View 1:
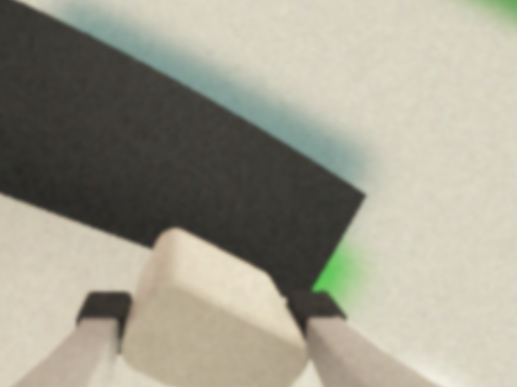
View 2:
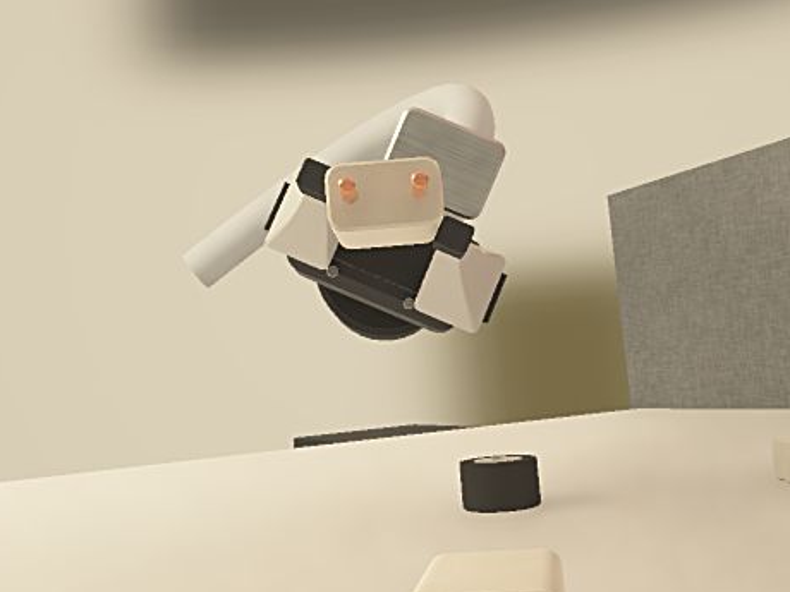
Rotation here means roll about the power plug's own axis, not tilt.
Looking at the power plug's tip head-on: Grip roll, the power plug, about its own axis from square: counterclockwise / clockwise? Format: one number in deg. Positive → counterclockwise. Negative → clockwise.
+28
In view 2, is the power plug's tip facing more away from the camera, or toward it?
toward
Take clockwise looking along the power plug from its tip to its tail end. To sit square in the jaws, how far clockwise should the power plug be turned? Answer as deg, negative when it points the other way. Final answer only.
+28
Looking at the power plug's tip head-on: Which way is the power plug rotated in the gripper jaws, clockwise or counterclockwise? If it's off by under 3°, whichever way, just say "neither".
counterclockwise
